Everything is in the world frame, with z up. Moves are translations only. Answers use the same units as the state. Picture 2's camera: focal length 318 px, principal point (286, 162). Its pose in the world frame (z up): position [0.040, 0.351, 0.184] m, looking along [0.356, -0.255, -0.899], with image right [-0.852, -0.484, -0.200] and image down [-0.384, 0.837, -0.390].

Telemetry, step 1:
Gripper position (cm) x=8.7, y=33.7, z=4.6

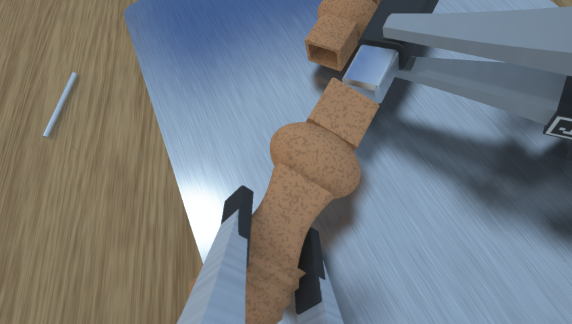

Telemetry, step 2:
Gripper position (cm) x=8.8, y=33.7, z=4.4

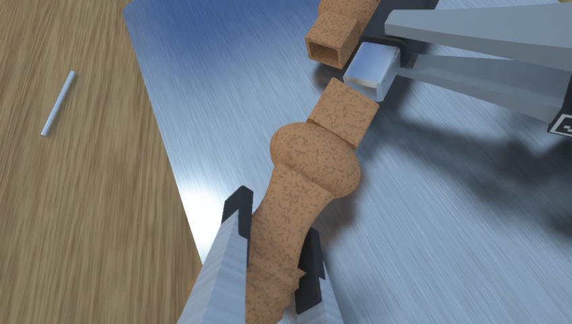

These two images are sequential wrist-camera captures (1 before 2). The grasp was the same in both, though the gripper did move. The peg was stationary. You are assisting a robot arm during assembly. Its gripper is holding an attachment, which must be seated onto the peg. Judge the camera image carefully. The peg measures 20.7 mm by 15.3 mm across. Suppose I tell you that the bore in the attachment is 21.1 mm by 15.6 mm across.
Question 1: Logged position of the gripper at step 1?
x=8.7, y=33.7, z=4.6
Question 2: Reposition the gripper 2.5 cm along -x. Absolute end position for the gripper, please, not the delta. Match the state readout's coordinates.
x=6.3, y=33.7, z=4.4
